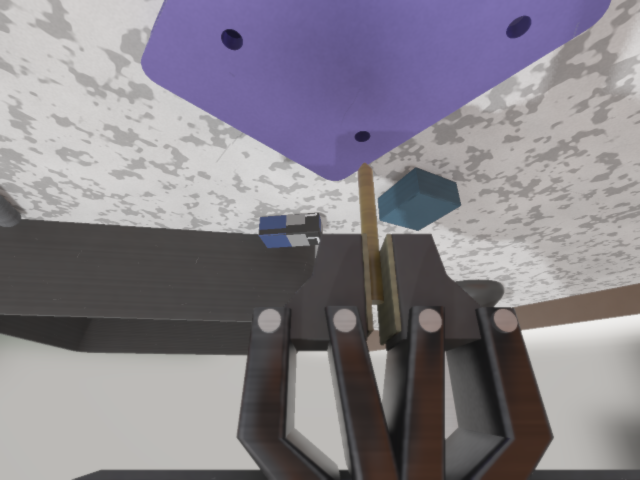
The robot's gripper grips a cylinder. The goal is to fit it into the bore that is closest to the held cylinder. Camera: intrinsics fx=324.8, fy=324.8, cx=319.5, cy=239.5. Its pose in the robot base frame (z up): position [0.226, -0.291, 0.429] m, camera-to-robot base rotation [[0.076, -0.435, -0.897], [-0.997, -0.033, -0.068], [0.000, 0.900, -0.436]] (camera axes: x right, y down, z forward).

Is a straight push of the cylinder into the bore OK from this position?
Yes. It's lined up and straight, so push it straight in.
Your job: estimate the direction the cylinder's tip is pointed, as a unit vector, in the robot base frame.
[0.00, 0.00, -1.00]
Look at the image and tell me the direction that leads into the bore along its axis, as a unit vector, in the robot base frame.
[0.00, 0.00, -1.00]
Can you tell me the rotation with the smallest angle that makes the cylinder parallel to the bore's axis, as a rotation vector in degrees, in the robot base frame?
[0, 0, 0]
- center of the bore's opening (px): (362, 136)
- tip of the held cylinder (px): (364, 164)
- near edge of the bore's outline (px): (361, 130)
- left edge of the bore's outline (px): (354, 137)
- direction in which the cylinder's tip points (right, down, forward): [0.00, -0.90, 0.44]
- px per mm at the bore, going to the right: 3.2
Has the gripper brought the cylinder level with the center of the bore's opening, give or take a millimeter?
no
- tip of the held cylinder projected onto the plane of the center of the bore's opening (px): (362, 136)
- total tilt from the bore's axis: 0 degrees
